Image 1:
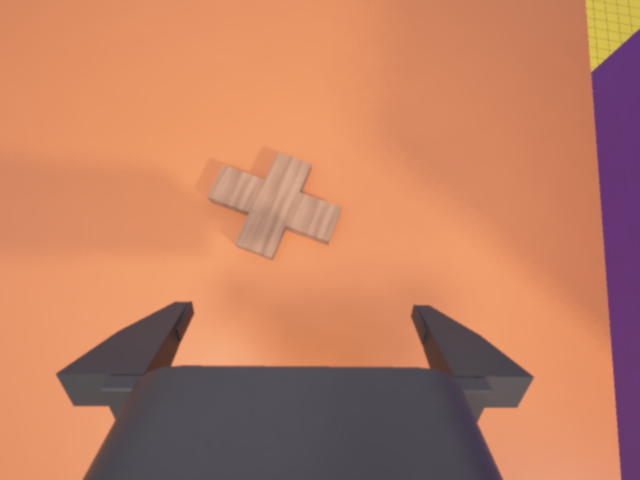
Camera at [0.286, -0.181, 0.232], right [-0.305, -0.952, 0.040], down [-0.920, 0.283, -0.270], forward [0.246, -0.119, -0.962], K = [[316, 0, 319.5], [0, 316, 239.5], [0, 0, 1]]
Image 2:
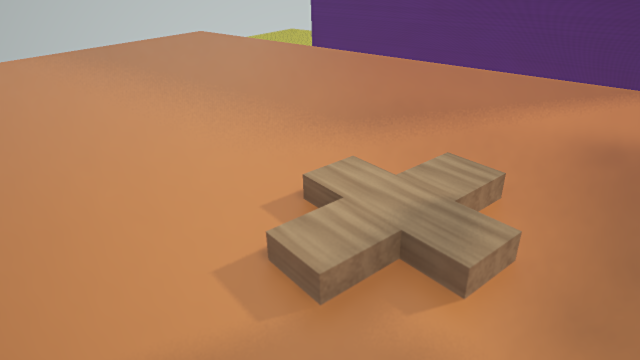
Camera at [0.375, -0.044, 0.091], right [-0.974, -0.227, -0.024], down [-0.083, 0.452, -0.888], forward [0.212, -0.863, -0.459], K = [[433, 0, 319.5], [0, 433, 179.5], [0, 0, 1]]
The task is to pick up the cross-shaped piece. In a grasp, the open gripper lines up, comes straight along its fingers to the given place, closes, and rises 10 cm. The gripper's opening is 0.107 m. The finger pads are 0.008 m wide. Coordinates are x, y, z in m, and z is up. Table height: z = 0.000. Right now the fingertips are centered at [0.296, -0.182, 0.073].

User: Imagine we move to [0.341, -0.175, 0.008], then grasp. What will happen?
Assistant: It slips out as the fingers close.

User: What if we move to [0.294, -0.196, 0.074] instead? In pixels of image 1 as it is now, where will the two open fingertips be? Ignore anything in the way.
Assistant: [222, 301] and [439, 305]

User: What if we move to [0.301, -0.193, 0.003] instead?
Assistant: [241, 302] and [391, 304]

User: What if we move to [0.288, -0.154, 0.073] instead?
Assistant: [137, 341] and [364, 343]

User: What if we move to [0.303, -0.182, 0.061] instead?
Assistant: [198, 295] and [399, 298]

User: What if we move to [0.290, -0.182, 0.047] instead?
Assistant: [211, 320] and [401, 323]

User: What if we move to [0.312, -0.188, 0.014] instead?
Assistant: [227, 286] and [383, 289]

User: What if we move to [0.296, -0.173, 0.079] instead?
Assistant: [169, 312] and [398, 315]

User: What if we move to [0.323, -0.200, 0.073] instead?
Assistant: [216, 244] and [422, 249]
